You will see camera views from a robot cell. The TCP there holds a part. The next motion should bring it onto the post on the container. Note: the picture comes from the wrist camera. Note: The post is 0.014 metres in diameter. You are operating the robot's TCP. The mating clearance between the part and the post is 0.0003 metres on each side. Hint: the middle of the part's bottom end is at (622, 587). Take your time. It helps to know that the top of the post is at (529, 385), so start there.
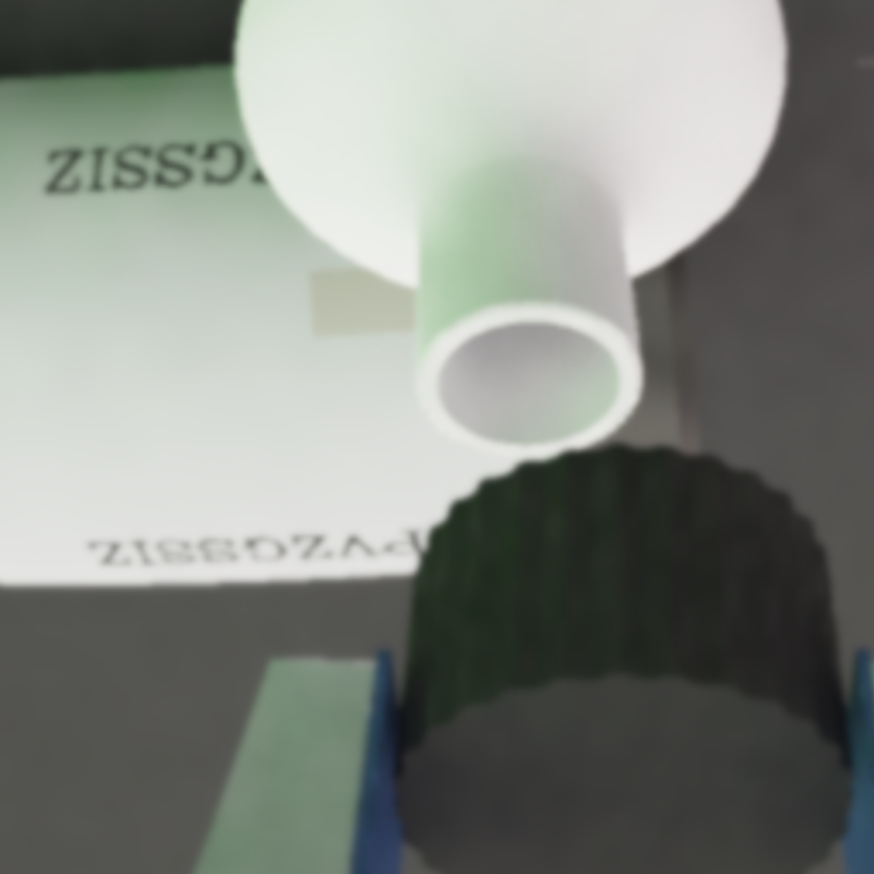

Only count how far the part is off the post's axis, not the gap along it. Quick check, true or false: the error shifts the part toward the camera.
True

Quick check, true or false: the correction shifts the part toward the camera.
False

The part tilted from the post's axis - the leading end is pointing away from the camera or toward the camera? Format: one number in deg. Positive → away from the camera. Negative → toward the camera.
5

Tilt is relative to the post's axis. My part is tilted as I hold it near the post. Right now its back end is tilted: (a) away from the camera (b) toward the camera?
b

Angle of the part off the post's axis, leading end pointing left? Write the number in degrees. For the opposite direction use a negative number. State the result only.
-4

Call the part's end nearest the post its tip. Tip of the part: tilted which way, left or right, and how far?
4° to the right

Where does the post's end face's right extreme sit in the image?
(641, 377)

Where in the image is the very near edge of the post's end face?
(521, 305)

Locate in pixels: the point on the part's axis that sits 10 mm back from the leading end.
(623, 743)

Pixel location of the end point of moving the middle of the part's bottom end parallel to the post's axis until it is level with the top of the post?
(590, 280)
